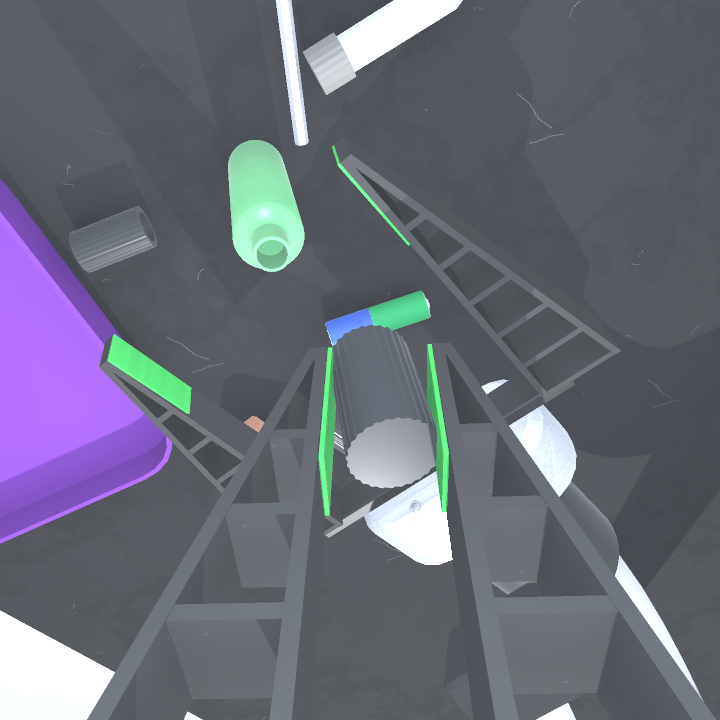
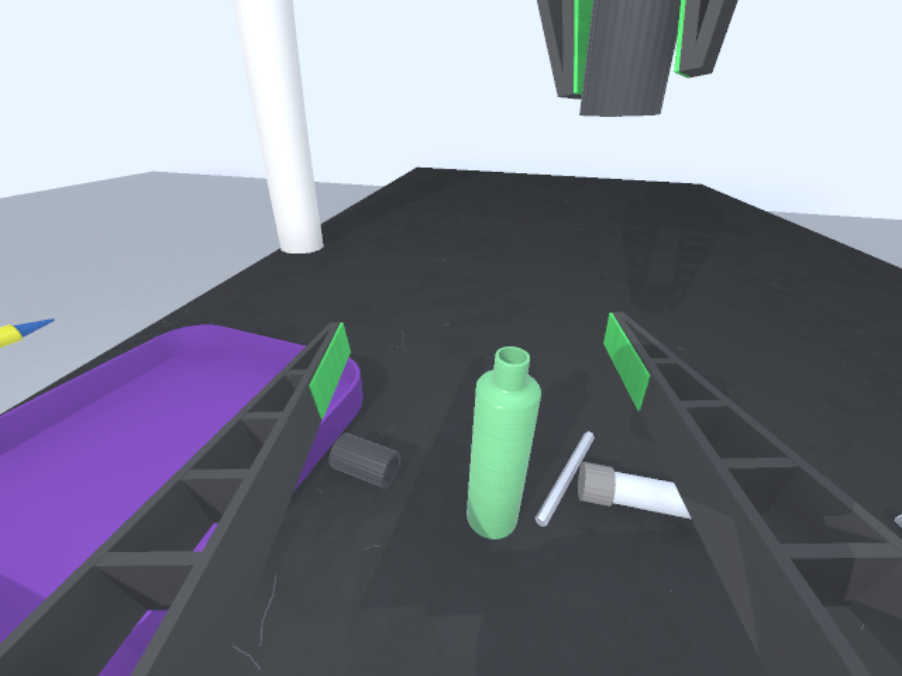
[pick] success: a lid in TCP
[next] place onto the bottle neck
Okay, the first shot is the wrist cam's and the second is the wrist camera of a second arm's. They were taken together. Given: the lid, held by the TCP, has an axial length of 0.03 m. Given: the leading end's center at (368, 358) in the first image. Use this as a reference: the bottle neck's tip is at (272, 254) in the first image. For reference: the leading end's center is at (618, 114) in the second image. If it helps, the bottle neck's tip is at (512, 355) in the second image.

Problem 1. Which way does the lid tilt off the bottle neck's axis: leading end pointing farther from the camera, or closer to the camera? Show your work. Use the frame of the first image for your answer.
Leading end at (368, 358)
30 mm back along its center line: (394, 453)
If it were straight, that would be at (400, 446)
The difference has a component of 5.4 px farther from the camera
At about 4.01 px/mm, that's 5.4 / 4.01 = 1.3 mm
Its tail end leans asin(1.3 / 30) = 2° that way, so its leading end points closer to the camera
Answer: closer
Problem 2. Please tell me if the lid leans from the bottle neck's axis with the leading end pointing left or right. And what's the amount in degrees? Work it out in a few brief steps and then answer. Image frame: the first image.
Leading end at (368, 358)
30 mm back along its center line: (394, 453)
If it were straight, that would be at (400, 446)
The difference has a component of 7.8 px left
At about 5.4 px/mm, that's 7.8 / 5.4 = 1.4 mm
Its tail end leans asin(1.4 / 30) = 3° that way, so its leading end points right
Answer: 3° right
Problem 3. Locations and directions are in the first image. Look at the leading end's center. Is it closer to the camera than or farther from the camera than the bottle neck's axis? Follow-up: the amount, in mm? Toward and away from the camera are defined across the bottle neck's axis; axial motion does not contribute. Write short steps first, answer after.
The first image: leading end at (368, 358), bottle neck at (272, 254)
The second image: leading end at (618, 114), bottle neck at (512, 355)
Let g be the gap along the axis, d the offset away from the first image's camera, and s the offset to the right in the first image
s ≈ 17.2 mm
In the first image it looks 25.8 mm out along the axis: 0.41 g + 0.91 d - 0.09 s = 25.8
In the second image it looks 60.0 mm out along the axis: 0.83 g - 0.53 d - 0.17 s = 60.0
Solving: g = 73.8 mm, d = -3.2 mm
Answer: 3.2 mm closer
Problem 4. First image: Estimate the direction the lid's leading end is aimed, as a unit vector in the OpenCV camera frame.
[-0.14, -0.59, 0.79]
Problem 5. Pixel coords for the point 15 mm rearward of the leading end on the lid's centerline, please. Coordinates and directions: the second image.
(632, 35)
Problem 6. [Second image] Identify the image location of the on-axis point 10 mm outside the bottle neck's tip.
(516, 331)
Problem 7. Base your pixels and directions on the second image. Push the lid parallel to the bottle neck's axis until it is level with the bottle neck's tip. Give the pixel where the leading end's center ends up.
(563, 366)
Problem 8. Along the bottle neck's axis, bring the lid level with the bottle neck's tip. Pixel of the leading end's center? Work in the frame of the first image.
(322, 232)
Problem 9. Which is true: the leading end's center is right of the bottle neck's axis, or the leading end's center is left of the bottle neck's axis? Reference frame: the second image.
right
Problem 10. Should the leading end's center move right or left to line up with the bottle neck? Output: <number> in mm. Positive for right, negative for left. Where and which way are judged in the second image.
-17.4
